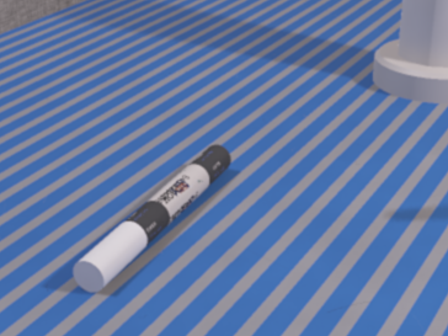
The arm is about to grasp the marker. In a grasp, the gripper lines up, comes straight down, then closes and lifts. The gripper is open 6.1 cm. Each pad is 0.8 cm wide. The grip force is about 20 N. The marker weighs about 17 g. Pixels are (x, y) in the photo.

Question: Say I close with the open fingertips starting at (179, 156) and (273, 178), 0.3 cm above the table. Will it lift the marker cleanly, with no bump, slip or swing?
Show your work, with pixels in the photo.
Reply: Way in: clear.
The fingers overlap it by 1.3 cm from their tips.
Width at the pads: 1.5 cm
Once gripped, the pads press on it head-on.
Weight: about 17 g
Center of mass: (161, 210), 6.9 cm horizontally from the middle of where it's gripped
The pads can hold that.
Answer: Yes.
